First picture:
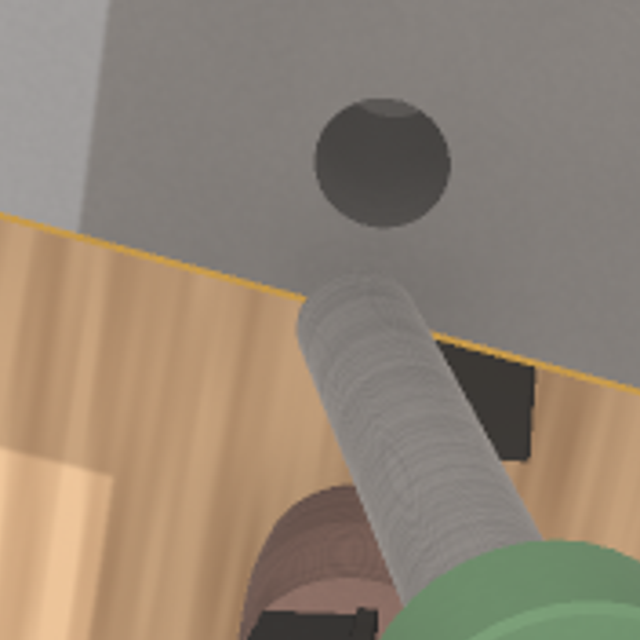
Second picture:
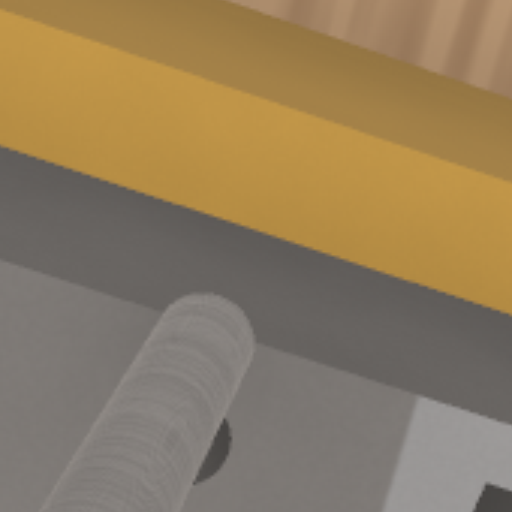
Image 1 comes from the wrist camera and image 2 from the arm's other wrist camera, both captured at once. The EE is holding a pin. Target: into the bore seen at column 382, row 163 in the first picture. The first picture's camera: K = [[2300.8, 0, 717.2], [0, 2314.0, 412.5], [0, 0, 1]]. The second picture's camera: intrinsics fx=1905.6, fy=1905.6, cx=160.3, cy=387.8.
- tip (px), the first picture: (357, 327)
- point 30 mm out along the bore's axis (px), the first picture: (368, 297)
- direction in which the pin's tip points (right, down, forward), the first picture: [-0.30, -0.38, 0.87]
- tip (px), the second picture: (205, 339)
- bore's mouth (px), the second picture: (178, 439)
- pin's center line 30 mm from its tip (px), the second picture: (136, 465)
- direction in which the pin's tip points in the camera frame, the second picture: [0.22, -0.38, 0.90]
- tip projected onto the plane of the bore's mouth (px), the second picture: (205, 326)
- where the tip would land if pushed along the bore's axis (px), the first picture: (359, 310)

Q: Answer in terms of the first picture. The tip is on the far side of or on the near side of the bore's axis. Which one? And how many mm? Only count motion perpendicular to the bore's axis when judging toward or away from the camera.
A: far side, 12.6 mm

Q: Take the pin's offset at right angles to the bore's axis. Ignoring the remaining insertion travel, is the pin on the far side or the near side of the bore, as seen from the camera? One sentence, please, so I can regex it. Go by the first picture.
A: It is on the far side.

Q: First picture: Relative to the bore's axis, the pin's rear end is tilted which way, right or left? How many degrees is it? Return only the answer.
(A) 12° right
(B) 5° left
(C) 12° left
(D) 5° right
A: A

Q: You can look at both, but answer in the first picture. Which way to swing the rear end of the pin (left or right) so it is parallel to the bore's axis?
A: left

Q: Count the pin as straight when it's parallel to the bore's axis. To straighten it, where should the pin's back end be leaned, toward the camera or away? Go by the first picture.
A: It should be leaned away from the camera.
